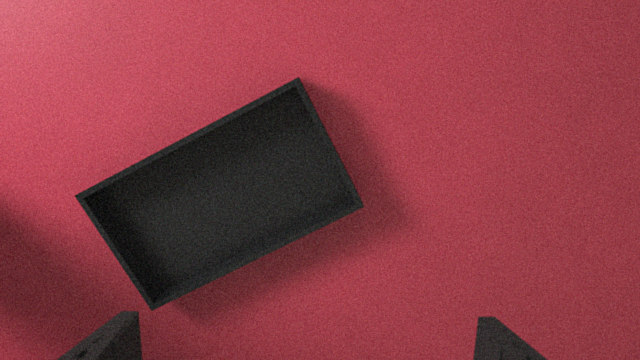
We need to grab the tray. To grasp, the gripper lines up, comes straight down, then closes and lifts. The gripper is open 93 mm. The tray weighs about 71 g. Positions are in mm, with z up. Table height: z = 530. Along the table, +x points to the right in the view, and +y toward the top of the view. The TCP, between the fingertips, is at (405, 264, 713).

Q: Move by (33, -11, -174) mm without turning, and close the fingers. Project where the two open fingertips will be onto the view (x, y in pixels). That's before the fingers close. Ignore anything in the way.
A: (291, 201) and (428, 204)

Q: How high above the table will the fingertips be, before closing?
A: 8 mm

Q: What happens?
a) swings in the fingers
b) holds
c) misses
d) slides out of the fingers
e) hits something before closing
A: b
